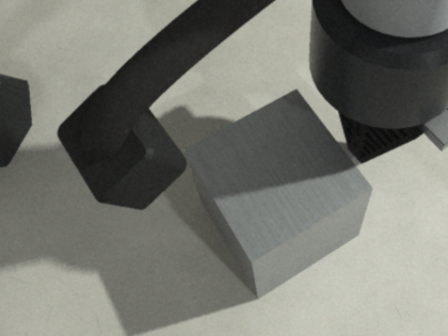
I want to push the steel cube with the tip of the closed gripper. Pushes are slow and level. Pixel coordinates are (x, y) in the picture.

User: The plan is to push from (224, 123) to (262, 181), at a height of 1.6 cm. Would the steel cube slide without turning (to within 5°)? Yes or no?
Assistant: Yes
